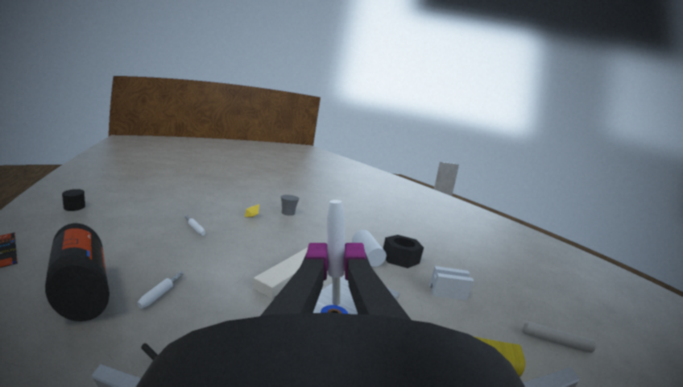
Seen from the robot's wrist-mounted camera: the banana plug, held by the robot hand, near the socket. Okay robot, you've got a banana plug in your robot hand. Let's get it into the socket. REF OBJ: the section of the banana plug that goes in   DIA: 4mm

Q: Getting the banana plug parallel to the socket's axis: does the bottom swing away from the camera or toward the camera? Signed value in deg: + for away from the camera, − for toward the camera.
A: -1
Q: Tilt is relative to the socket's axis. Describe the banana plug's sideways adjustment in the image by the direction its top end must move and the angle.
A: Right, 9°
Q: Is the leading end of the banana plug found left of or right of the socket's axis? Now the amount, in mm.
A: Left, 0.1 mm
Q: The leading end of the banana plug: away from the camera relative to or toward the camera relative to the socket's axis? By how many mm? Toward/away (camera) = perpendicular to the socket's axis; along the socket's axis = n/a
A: 0.0 mm
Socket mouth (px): (334, 313)
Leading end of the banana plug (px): (336, 303)
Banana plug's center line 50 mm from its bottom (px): (335, 209)
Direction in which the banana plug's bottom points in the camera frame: [0.00, 0.97, 0.25]
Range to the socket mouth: 15.6 cm
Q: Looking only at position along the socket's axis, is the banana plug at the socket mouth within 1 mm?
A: No
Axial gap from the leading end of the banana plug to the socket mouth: 6.0 mm
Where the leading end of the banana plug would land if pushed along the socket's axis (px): (334, 313)
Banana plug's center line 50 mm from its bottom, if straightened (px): (353, 210)
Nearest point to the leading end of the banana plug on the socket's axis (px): (336, 303)
